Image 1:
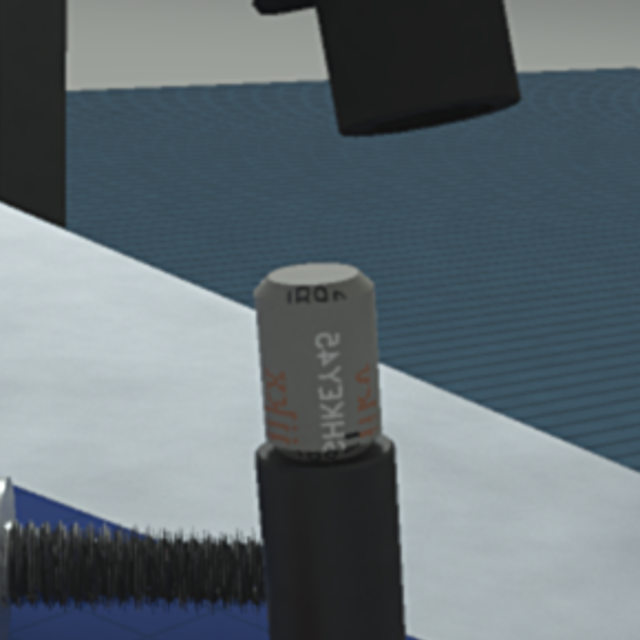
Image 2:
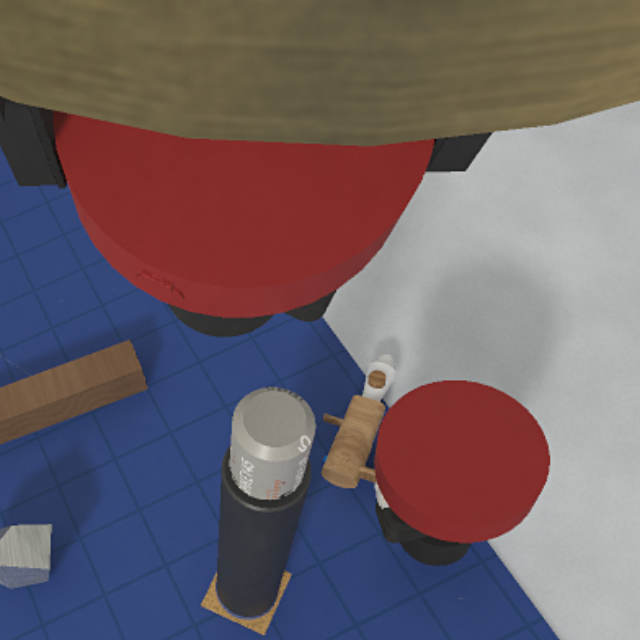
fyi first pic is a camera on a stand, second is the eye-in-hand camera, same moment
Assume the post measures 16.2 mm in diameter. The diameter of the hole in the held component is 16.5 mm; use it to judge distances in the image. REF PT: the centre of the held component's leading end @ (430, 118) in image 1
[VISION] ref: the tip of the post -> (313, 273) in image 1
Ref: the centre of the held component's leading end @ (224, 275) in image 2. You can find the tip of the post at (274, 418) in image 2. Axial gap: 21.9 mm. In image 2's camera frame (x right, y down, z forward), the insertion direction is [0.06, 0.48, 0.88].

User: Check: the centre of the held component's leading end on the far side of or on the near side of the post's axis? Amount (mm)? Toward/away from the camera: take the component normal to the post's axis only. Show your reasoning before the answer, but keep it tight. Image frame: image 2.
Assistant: Image 2: leading end at (224, 275), post at (274, 418)
Image 1: leading end at (430, 118), post at (313, 273)
Let g be the gap along the axis, d the offset away from image 2's camera, and s the offset to the right in image 2
s ≈ -11.8 mm
In image 2 it looks 24.1 mm out along the axis: 0.45 g + 0.89 d + 0.07 s = 24.1
In image 1 it looks 18.3 mm out along the axis: 0.97 g - 0.22 d - 0.06 s = 18.3
Solving: g = 22.0 mm, d = 16.9 mm
Final answer: far side, 16.9 mm
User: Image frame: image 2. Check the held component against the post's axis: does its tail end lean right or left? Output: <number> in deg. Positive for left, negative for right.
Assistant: -2
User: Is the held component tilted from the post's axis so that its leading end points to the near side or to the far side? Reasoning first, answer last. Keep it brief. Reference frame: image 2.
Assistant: Leading end at (224, 275)
30 mm back along its center line: (231, 207)
If it were straight, that would be at (228, 156)
The difference has a component of 44.8 px to the near side
At about 5.14 px/mm, that's 44.8 / 5.14 = 8.7 mm
Its tail end leans asin(8.7 / 30) = 17° that way, so its leading end points to the far side
Final answer: far side
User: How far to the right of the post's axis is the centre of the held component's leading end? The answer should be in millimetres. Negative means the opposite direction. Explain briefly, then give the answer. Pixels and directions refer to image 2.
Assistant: Leading end at (224, 275), post at (274, 418)
Gap along the axis ≈ 21.9 mm
Pushed straight on, it lands at (222, 339)
Its miss has a component of 59.5 px left
Scale that way ≈ 5.06 px/mm
Offset = 59.5 / 5.06 = 11.8 mm
Final answer: -11.8
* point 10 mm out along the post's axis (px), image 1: (308, 199)
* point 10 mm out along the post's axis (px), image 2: (278, 394)
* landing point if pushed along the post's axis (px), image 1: (438, 289)
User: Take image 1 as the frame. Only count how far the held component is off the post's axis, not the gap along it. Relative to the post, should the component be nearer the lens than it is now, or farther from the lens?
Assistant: Farther
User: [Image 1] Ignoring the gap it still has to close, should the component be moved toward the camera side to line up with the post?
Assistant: No
